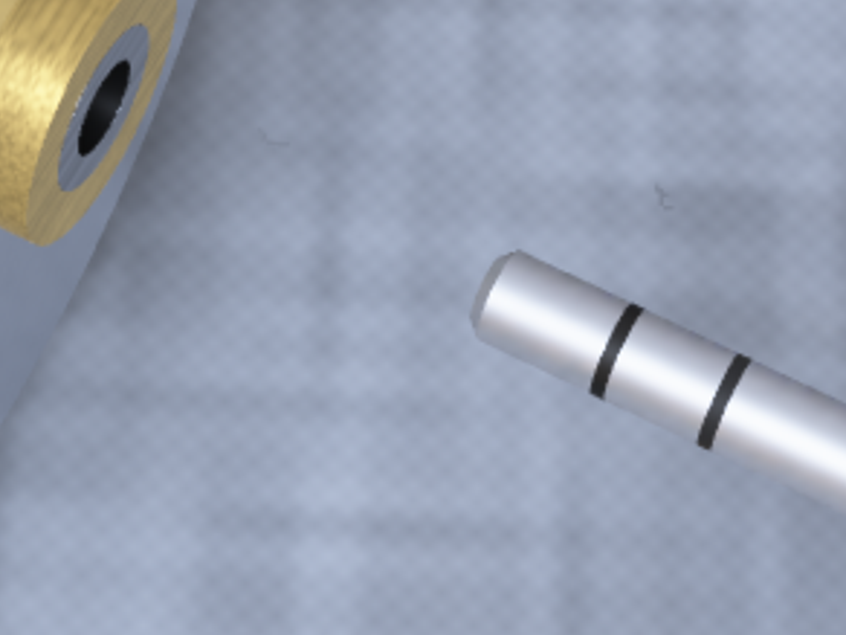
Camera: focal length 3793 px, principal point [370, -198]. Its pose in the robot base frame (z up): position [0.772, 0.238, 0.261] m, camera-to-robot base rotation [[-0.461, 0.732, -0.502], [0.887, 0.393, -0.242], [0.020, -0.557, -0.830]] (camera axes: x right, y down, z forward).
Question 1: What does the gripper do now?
It's lined up and straight, so push it straight in.
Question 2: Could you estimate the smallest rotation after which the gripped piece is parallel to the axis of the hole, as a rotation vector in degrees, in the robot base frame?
[0, 0, 0]
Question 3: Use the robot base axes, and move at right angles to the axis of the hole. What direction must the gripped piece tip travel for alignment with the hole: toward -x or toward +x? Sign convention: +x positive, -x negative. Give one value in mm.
0.0
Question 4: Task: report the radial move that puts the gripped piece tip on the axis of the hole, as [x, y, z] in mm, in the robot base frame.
[0.0, 0.0, 0.0]
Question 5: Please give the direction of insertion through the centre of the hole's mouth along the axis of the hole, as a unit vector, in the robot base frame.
[0.00, -1.00, 0.00]
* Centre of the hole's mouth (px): [103, 107]
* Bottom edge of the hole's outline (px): [80, 155]
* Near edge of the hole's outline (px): [90, 101]
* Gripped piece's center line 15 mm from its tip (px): [696, 388]
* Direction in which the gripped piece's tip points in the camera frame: [-0.89, -0.39, 0.24]
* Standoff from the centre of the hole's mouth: 28.3 mm
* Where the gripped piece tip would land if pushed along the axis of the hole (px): [103, 107]
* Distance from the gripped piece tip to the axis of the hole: 0.0 mm
